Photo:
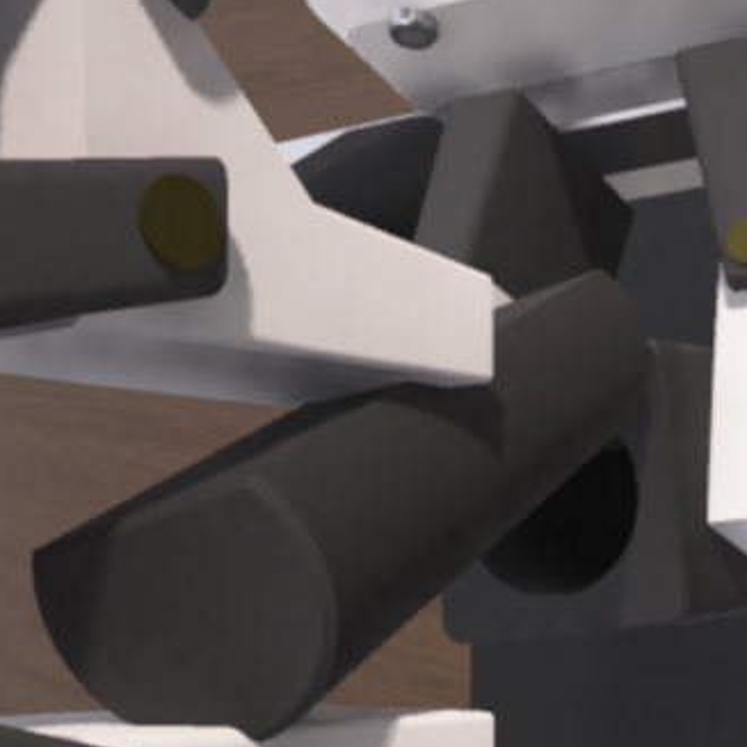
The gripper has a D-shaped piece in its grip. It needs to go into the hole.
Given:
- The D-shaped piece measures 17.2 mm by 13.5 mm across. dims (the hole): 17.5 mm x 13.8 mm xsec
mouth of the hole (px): [546, 495]
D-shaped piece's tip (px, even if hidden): [549, 352]
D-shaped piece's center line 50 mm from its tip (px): [275, 536]
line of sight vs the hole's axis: 28°
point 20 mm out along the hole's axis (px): [420, 498]
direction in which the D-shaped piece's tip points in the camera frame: [0.22, -0.37, 0.90]
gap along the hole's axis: 4.6 mm
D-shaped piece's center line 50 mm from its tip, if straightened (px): [128, 298]
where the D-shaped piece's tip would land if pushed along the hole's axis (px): [574, 356]
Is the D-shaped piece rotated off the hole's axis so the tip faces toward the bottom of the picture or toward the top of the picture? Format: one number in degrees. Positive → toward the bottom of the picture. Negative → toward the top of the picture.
-15
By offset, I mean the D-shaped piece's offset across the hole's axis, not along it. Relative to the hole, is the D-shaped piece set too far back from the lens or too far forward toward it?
Too far forward toward the lens, 2.2 mm.
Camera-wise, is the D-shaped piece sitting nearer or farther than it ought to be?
nearer
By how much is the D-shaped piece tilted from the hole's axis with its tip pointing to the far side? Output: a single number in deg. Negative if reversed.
+10
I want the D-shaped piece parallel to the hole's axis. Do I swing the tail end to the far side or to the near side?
far side
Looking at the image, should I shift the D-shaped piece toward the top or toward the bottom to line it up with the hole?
Shift it toward the bottom of the image.
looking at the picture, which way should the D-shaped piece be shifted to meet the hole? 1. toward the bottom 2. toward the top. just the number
1
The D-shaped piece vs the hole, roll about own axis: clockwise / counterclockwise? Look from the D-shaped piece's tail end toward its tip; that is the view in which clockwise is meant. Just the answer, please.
counterclockwise
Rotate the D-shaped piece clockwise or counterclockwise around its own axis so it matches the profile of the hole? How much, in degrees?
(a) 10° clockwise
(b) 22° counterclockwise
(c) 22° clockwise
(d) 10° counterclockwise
a
